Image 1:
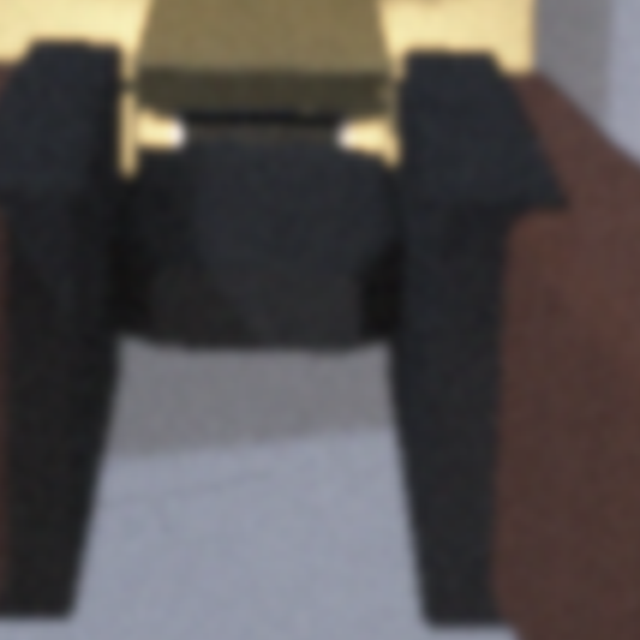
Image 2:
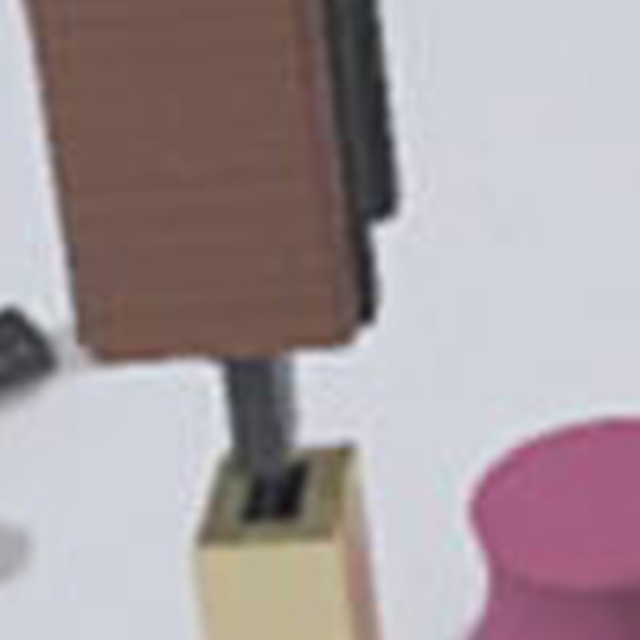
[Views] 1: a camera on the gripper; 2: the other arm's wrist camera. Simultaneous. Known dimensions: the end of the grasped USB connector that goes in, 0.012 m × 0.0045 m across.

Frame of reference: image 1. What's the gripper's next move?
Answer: It's lined up and straight, so guide it straight in.
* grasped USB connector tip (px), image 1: (261, 155)
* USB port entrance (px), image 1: (261, 145)
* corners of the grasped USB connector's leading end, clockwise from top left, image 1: (181, 123), (342, 127), (340, 186), (180, 182)
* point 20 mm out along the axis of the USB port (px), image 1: (259, 209)
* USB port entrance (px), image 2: (276, 492)
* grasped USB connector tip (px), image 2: (269, 451)
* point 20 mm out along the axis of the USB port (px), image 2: (247, 278)
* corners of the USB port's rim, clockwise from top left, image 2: (255, 464), (311, 460), (297, 521), (239, 525)
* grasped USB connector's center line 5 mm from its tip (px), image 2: (261, 398)
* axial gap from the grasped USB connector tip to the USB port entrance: 3.9 mm
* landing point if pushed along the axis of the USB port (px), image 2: (274, 492)
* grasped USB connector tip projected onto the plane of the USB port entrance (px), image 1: (261, 143)
